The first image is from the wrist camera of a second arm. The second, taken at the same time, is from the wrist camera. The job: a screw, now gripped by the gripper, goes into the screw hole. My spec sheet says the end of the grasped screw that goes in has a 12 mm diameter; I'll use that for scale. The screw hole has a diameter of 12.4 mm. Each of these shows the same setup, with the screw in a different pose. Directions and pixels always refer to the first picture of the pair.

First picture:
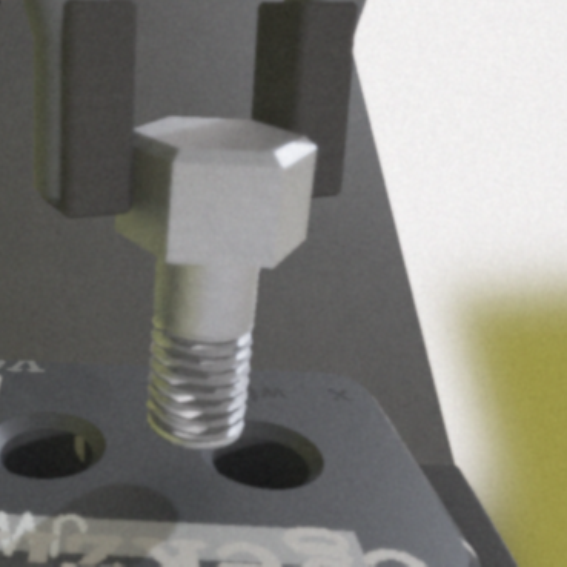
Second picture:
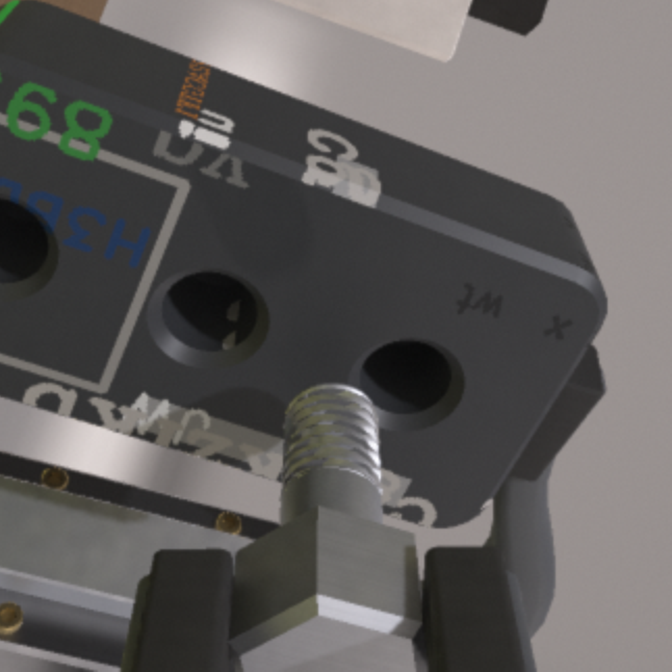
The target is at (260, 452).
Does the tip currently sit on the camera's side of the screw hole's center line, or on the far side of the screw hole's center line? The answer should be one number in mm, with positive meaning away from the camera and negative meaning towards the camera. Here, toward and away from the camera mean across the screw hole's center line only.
-5.3
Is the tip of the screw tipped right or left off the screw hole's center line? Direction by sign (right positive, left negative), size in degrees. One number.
-1
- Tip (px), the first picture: (193, 422)

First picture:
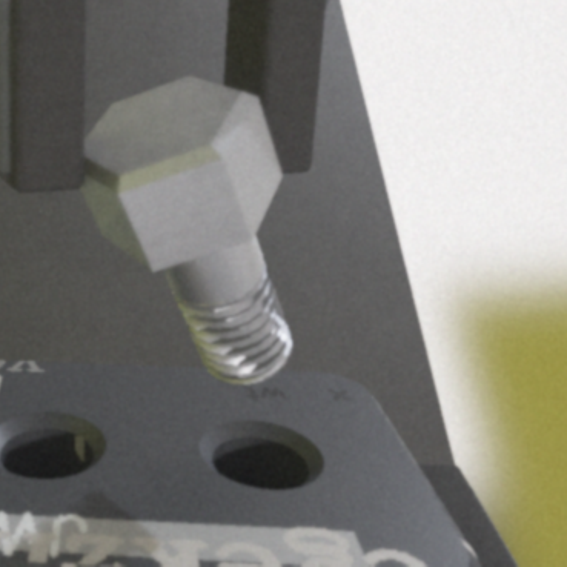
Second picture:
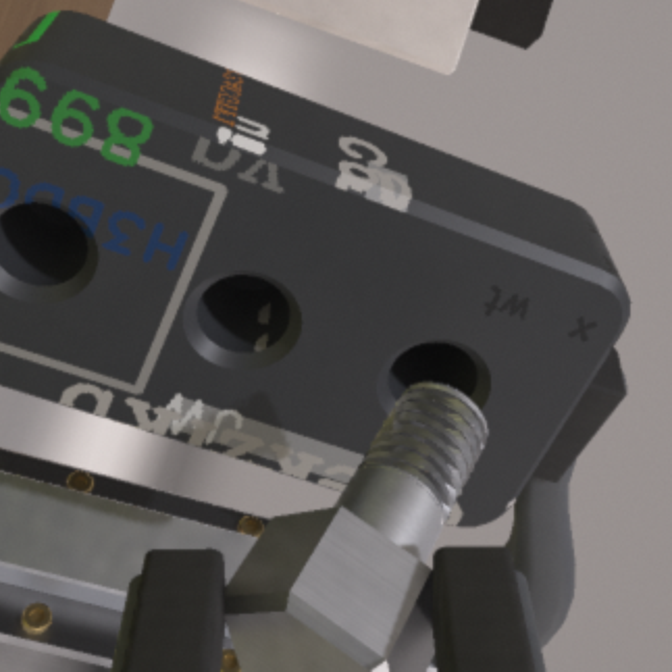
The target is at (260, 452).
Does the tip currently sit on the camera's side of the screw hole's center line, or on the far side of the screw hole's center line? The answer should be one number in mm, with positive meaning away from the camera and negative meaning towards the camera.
3.9
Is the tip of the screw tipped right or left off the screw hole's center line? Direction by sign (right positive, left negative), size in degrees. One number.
18
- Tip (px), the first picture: (247, 351)
